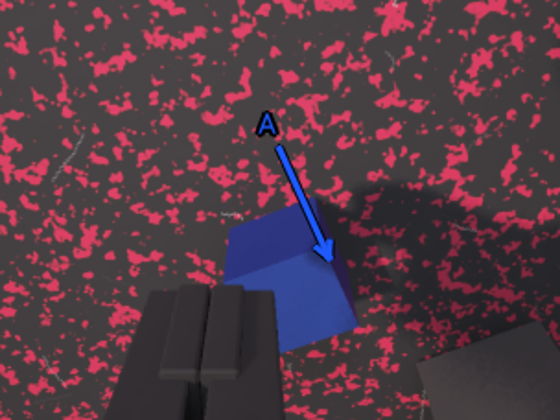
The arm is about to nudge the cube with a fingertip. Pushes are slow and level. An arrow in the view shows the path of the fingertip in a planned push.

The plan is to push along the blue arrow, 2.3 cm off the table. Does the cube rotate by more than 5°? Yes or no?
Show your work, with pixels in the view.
The push goes from (279, 147) to (329, 257).
In the view, it goes mostly down.
The center of mass is at (290, 275). Projected to the push's height, it's at (291, 288).
The push's line passes right of the center of mass.
Pushing down, right of the center of mass, turns it clockwise.
Answer: Yes
